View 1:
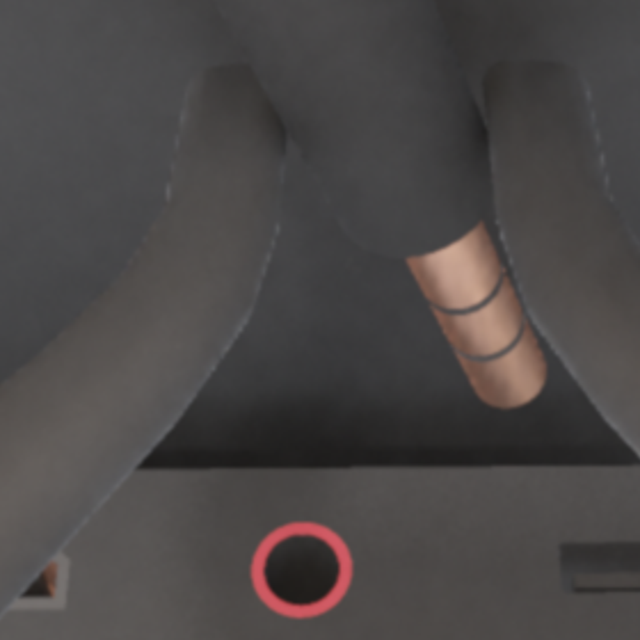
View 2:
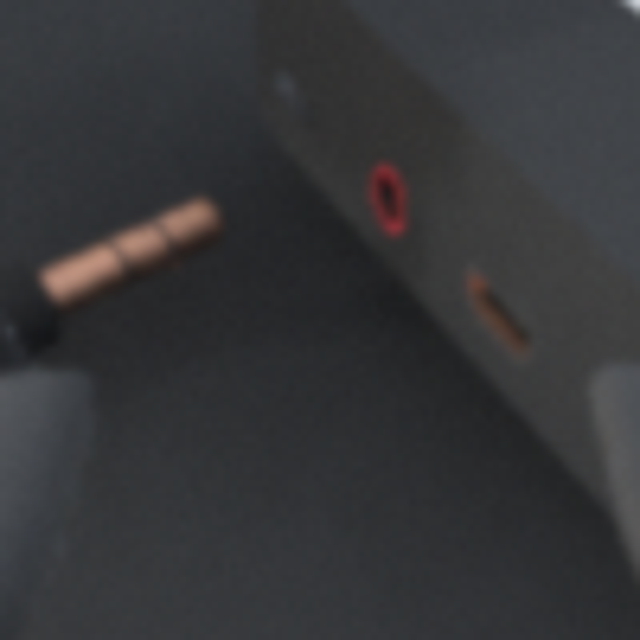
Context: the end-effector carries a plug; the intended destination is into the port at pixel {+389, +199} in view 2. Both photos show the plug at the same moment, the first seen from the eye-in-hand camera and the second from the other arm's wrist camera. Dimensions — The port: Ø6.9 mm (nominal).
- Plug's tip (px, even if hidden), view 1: (511, 378)
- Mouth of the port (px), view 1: (301, 569)
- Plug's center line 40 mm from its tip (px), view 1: (376, 102)
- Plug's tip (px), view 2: (212, 220)
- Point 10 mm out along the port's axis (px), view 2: (320, 216)
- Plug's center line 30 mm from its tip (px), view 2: (34, 303)
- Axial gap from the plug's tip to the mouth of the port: 18 mm
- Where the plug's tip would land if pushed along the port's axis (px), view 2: (327, 192)
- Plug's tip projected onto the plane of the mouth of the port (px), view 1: (502, 470)
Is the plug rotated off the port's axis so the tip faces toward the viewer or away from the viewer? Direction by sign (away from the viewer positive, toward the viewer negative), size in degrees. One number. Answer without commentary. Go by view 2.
12.9
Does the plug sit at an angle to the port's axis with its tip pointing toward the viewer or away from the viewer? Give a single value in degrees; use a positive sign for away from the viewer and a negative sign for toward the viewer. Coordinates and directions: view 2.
12.9
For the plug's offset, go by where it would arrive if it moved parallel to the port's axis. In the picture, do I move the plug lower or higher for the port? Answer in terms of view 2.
Move it lower in the picture.
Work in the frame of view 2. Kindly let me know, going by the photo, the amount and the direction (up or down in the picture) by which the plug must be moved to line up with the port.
Down, 3 mm
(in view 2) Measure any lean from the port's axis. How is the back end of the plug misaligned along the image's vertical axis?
Tilted down
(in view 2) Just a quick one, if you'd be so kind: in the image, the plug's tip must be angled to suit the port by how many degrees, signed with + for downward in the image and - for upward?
+9.4°
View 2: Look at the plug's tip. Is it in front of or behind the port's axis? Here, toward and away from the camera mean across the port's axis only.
Behind
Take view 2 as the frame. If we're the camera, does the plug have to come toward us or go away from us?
toward us
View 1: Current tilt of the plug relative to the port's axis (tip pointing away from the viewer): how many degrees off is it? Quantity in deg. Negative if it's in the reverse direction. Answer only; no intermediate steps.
0.0
